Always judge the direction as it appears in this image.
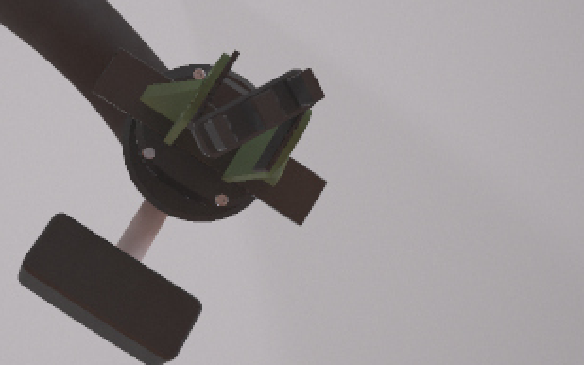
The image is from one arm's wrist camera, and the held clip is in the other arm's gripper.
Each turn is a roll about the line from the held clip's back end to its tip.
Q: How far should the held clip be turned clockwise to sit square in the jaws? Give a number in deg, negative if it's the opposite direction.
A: -29.6
